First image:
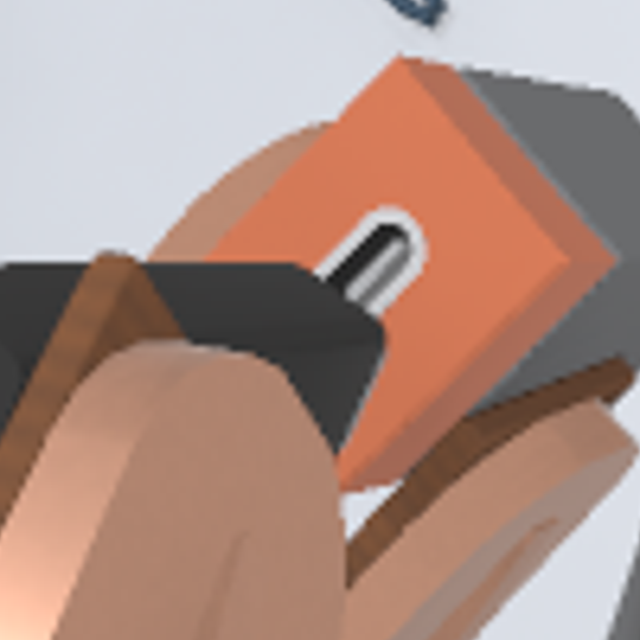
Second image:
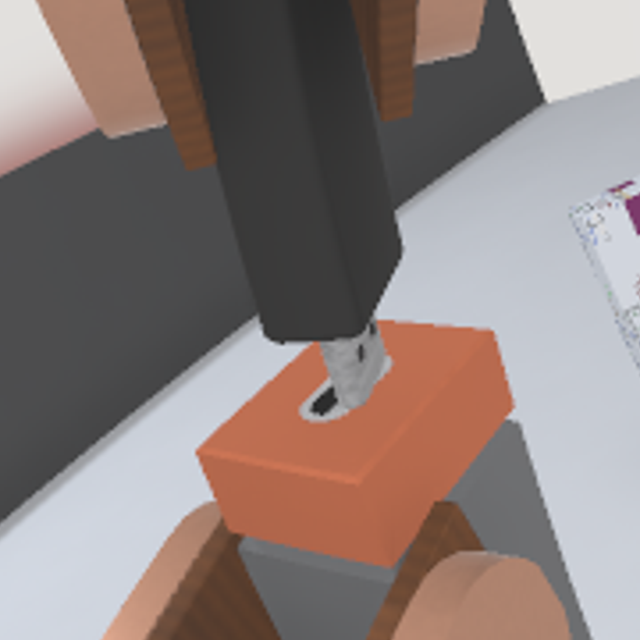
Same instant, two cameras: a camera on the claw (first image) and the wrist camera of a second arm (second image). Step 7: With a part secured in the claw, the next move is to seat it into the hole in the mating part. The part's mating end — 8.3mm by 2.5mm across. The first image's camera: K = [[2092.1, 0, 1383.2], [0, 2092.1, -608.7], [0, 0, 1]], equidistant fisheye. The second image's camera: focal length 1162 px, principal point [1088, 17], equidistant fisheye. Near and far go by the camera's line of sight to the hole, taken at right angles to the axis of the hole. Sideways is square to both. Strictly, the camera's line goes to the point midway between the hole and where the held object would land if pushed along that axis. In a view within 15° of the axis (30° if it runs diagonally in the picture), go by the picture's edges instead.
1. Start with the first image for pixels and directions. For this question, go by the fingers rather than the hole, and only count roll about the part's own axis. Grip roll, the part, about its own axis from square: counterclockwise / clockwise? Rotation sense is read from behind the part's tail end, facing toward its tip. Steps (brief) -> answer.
Across its tip, its midline runs from [327, 446] to [378, 331]
Square in the fingers, that would run from [352, 456] to [353, 321]
So it's rolled about 25° clockwise
Final answer: clockwise

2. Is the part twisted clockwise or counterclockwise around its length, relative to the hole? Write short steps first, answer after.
Across its tip, its midline runs from [327, 446] to [378, 331]
Matched to the hole, that would run from [311, 431] to [395, 346]
So it's rolled about 19° counterclockwise
Final answer: counterclockwise

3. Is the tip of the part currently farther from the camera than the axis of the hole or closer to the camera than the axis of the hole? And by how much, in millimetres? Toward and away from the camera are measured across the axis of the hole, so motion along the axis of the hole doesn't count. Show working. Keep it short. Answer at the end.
The first image: tip at [352, 389], hole at [360, 278]
The second image: tip at [363, 380], hole at [346, 386]
Let g be the gap along the axis, d the offset away from the first image's camera, and s the offset downward in the first image
s ≈ 6.7 mm
In the first image it looks 1.2 mm out along the axis: 0.47 g + 0.88 d - 0.05 s = 1.2
In the second image it looks 0.0 mm out along the axis: 0.89 g - 0.09 d - 0.45 s = 0.0
Solving: g = 3.4 mm, d = -0.1 mm
Final answer: 0.1 mm closer

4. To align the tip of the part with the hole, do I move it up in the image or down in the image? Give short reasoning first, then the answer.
Tip at [352, 389], hole at [360, 278]
Gap along the axis ≈ 3.4 mm
Pushed straight in, it lands at [378, 385]
Its miss has a component of 109.1 px down in the image
Scale that way ≈ 16.36 px/mm
Offset = 109.1 / 16.36 = 6.7 mm
Final answer: up

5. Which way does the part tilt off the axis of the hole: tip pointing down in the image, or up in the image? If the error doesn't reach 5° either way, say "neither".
neither
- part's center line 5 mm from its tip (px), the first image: [312, 394]
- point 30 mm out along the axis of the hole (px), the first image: [78, 280]
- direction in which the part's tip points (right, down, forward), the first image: [0.01, 0.36, 0.93]
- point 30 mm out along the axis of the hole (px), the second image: [252, 18]
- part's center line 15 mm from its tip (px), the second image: [311, 193]
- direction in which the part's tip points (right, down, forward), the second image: [0.02, 0.97, 0.26]
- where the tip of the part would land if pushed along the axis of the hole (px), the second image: [376, 418]

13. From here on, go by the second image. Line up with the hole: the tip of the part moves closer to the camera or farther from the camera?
farther
